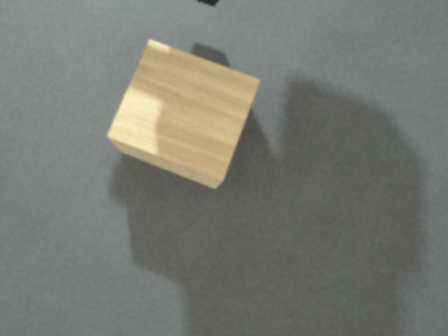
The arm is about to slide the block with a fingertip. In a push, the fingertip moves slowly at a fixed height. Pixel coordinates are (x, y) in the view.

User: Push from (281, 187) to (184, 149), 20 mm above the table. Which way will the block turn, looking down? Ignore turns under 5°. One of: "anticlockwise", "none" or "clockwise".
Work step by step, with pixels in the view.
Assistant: In the view, it goes mostly left.
The center of mass is at (184, 118).
The push's line passes below the center of mass.
Pushing left, below the center of mass, turns it clockwise.
Answer: clockwise
